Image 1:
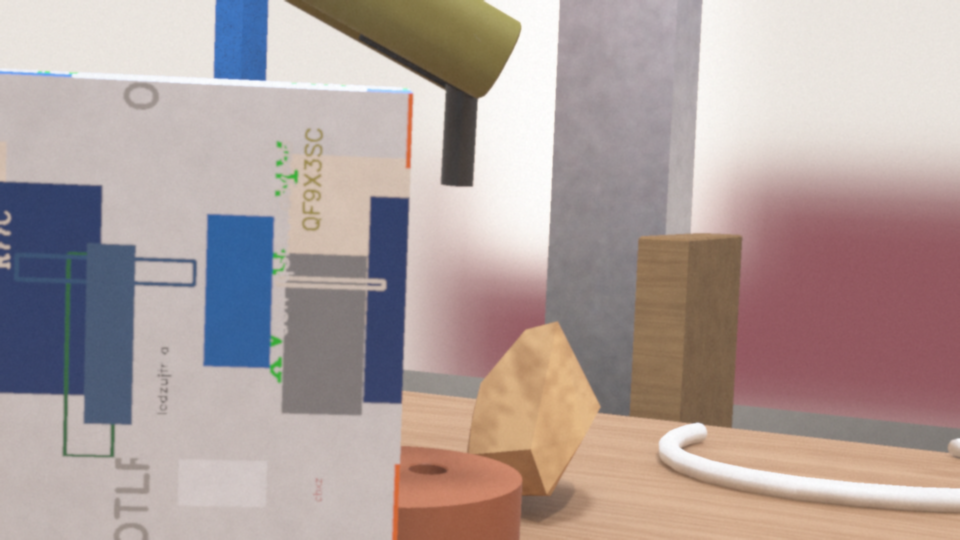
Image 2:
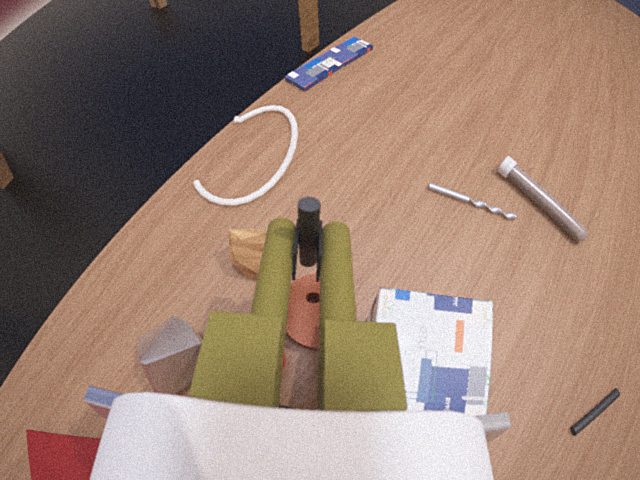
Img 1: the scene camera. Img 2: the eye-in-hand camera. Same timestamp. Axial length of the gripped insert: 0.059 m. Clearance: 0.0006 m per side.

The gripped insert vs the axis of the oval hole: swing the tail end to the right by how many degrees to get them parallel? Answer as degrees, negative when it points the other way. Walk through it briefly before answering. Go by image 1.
Lower end at (456, 185)
10 mm back along its center line: (459, 135)
If it were straight, that would be at (458, 135)
The difference has a component of 0.8 px to the right
At about 5.02 px/mm, that's 0.8 / 5.02 = 0.2 mm
Its tail end leans asin(0.2 / 10) = 1° that way, so its lower end points to the left
Answer: -1
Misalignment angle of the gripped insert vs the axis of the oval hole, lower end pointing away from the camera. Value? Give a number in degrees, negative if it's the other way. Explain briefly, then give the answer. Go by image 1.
If it were straight, the gripped insert would be seen about 90° from end-on
It's seen about 86° from end-on
Its tail end leans 90 - 86 = 4° nearer to the camera, so its lower end points further from the camera
Answer: 4
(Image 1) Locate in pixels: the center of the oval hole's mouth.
(427, 468)
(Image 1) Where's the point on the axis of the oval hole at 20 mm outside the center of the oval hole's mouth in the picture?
(431, 370)
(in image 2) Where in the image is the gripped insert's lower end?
(307, 261)
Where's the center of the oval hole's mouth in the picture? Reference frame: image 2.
(313, 297)
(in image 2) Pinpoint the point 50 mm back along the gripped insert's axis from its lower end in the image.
(308, 215)
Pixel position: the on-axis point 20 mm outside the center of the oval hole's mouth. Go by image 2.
(311, 289)
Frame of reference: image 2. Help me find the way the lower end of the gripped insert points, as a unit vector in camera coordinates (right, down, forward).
[-0.04, 0.43, 0.90]
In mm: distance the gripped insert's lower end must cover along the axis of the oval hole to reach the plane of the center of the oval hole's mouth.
57.4 mm
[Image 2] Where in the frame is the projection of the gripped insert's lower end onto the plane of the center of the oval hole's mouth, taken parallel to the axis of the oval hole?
(313, 292)
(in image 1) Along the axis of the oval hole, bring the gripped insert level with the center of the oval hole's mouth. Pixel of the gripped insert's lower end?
(445, 468)
